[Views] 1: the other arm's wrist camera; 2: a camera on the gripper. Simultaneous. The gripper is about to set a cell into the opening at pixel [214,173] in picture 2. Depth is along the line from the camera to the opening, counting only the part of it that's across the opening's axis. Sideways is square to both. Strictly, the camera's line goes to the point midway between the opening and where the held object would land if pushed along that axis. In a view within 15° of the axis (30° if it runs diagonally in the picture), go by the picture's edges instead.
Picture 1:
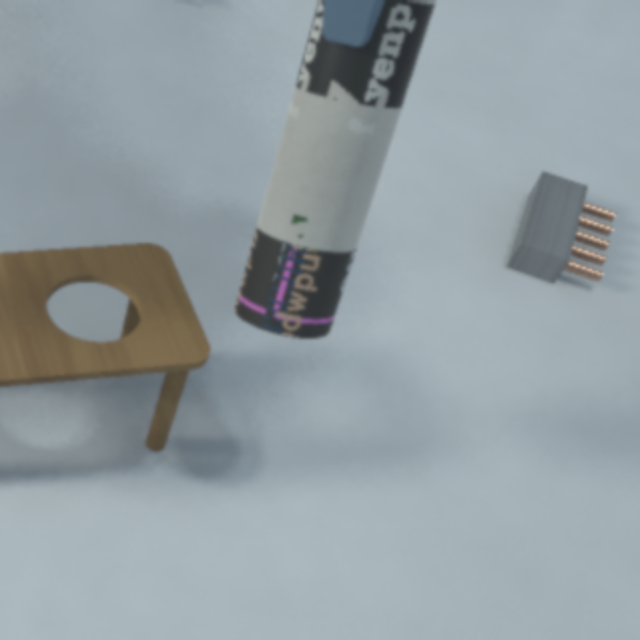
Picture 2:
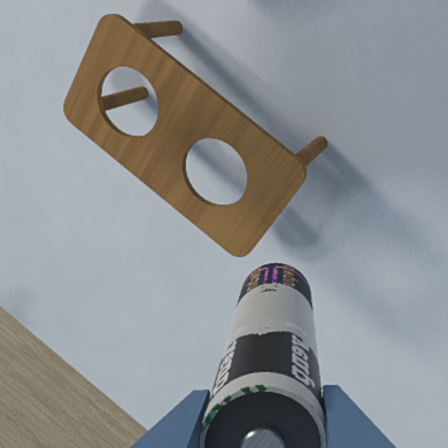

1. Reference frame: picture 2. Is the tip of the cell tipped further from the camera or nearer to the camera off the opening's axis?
Further
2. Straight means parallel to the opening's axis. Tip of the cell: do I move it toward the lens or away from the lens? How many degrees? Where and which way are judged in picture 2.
Toward the lens, 23°
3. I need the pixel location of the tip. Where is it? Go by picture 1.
(281, 321)
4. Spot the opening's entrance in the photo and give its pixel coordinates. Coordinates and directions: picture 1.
(94, 307)
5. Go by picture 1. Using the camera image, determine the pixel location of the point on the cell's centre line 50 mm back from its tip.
(352, 80)
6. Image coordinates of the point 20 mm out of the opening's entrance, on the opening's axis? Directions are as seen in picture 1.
(108, 237)
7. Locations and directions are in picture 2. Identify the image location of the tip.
(276, 296)
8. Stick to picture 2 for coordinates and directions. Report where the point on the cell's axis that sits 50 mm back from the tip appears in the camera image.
(268, 383)
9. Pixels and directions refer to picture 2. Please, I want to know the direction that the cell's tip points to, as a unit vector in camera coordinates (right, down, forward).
[-0.03, -0.12, 0.99]
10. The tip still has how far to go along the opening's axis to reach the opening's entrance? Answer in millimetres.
6.6 mm
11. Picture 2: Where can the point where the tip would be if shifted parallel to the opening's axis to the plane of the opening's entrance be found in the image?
(284, 285)
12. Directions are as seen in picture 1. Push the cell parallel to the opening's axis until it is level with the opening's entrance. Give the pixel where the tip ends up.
(272, 342)
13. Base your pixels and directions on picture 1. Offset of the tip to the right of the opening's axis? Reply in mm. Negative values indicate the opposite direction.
40.3
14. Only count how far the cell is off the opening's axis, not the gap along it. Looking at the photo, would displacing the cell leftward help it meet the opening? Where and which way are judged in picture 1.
Yes
